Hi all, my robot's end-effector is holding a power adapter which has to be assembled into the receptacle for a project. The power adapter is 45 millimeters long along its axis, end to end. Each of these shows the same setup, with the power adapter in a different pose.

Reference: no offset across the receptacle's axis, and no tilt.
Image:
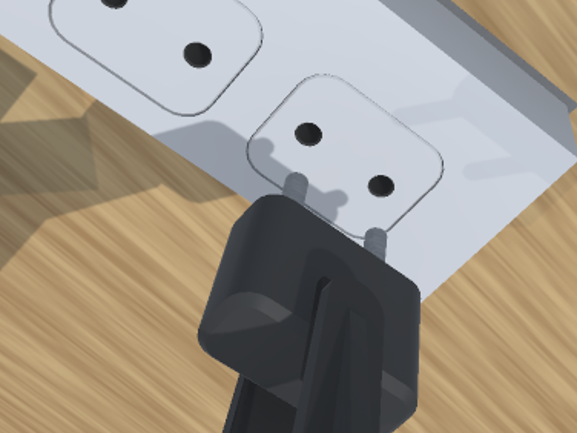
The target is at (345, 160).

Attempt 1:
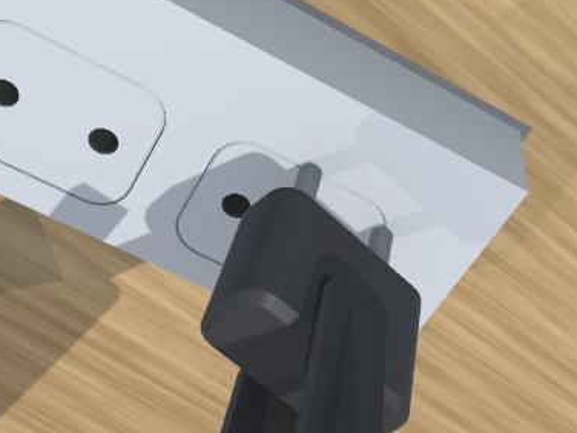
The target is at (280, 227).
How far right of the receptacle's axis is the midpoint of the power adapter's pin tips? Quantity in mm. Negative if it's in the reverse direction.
+11
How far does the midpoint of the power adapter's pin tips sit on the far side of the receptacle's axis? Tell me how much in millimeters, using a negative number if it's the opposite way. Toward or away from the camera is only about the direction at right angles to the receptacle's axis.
-9
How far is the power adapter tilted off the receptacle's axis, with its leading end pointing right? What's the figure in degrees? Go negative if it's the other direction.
+3
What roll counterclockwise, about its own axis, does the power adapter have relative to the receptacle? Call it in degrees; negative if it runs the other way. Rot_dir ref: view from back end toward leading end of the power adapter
-16
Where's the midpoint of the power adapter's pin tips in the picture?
(347, 203)
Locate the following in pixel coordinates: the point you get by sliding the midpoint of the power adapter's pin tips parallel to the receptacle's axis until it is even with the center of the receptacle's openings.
(347, 202)

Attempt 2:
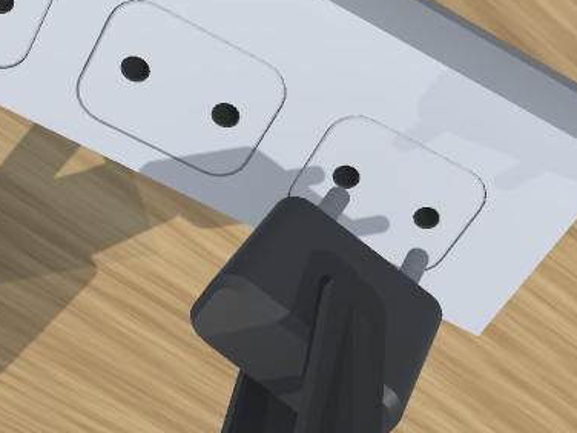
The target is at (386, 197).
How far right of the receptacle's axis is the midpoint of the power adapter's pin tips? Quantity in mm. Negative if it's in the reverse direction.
-1
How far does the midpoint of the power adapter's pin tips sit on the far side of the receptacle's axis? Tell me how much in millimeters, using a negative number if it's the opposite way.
-3
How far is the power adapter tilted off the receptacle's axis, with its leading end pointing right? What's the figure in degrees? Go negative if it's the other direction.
+14
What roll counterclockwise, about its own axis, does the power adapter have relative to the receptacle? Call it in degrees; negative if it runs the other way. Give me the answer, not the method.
-3
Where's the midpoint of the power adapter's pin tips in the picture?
(379, 225)
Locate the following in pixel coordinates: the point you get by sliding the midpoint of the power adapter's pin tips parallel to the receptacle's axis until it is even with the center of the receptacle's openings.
(383, 185)

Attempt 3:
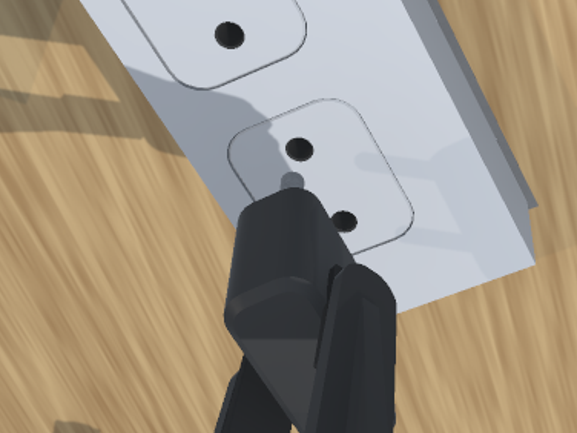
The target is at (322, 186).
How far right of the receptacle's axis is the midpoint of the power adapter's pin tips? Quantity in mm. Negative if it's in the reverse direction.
0
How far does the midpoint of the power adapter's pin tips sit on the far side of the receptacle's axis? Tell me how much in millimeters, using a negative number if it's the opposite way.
0
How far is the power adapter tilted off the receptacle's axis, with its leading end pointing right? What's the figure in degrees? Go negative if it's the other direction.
-6
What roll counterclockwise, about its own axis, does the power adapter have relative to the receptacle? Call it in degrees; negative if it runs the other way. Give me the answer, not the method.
-1
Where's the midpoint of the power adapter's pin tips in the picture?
(315, 219)
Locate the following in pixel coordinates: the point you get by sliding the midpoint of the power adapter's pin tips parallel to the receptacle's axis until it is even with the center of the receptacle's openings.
(322, 186)

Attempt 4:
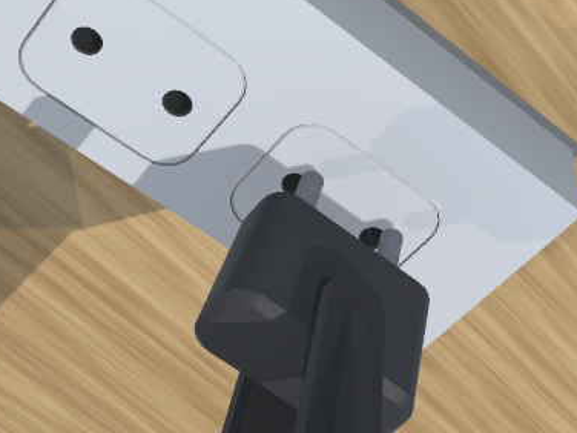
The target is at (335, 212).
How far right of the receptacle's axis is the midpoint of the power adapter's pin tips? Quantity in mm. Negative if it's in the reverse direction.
+3
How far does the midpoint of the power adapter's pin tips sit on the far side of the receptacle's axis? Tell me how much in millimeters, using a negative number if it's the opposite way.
-4
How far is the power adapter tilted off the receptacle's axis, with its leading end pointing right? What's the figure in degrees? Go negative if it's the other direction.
+4
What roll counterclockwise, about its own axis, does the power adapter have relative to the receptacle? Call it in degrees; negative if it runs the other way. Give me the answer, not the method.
+1
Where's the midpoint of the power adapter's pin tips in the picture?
(353, 207)
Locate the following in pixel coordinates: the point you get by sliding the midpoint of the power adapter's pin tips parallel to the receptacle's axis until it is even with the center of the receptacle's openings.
(354, 198)

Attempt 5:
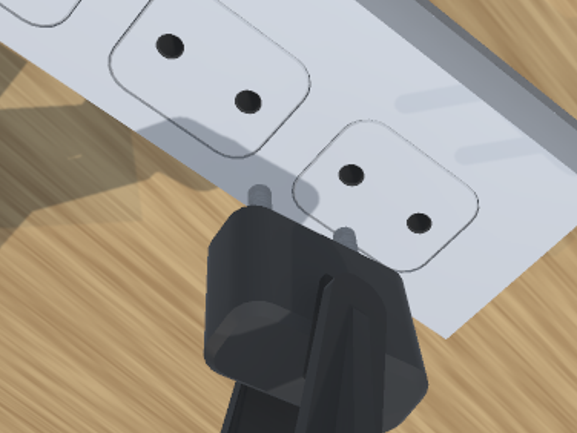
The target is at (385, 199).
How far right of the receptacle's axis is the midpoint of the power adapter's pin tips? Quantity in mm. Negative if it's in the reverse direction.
-16
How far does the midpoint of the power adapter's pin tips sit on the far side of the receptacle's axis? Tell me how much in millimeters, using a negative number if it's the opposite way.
-9
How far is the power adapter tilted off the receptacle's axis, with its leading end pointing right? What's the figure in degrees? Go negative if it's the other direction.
-11
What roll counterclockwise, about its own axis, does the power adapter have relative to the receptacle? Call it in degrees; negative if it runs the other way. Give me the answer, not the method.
+4
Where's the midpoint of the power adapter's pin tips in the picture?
(302, 214)
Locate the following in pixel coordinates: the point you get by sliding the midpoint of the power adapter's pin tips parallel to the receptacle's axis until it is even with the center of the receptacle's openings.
(316, 152)
